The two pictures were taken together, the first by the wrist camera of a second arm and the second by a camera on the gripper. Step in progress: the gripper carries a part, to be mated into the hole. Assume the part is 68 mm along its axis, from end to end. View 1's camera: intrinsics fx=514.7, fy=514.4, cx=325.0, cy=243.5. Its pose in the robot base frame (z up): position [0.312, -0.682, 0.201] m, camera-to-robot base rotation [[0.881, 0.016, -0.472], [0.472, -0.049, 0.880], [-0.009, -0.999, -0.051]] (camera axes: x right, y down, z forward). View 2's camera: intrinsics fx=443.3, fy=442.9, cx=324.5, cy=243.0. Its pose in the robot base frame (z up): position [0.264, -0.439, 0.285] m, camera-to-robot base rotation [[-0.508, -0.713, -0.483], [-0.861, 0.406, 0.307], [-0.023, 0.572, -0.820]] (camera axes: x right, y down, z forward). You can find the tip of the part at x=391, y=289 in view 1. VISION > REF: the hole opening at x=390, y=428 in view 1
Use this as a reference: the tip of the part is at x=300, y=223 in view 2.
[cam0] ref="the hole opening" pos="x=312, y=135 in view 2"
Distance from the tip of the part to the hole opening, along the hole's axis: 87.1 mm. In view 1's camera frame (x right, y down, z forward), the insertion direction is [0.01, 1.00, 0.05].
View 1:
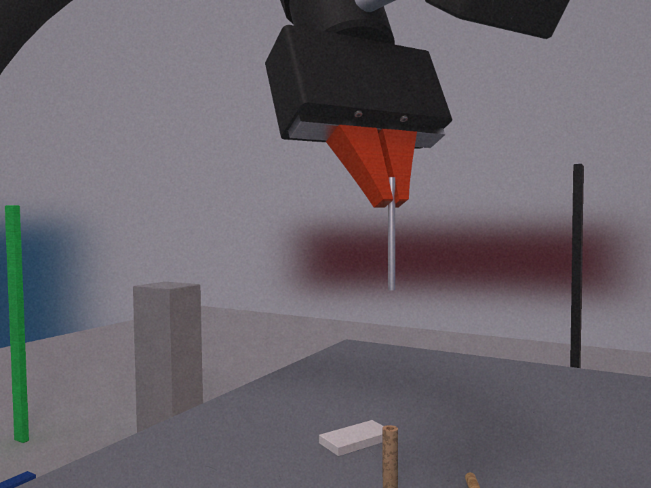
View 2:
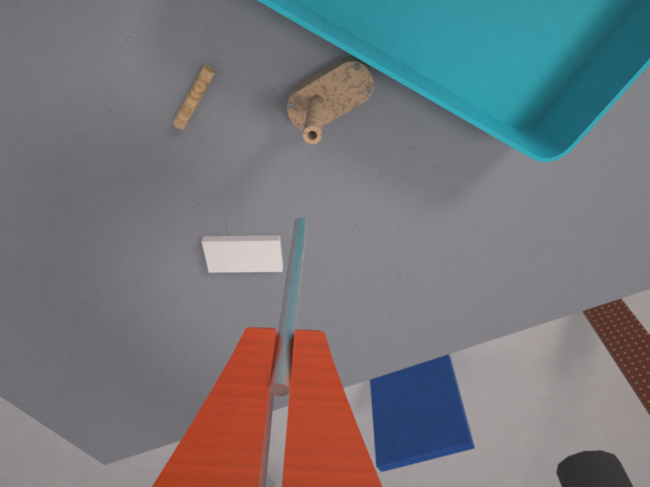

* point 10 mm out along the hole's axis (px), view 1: x=390, y=412
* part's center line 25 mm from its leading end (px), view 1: x=391, y=249
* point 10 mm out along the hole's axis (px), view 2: x=311, y=142
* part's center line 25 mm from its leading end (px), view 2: x=295, y=267
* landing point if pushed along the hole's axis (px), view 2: x=312, y=131
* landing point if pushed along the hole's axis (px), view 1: x=392, y=429
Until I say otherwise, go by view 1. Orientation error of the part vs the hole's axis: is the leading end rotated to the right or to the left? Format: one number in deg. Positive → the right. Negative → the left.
0
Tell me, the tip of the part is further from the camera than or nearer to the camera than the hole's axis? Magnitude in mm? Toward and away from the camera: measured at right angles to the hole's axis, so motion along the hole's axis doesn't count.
1.7 mm nearer
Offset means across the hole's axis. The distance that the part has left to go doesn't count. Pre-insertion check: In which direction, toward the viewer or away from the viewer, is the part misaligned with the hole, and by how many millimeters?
Toward the viewer, 1.7 mm
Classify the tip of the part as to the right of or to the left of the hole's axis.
right
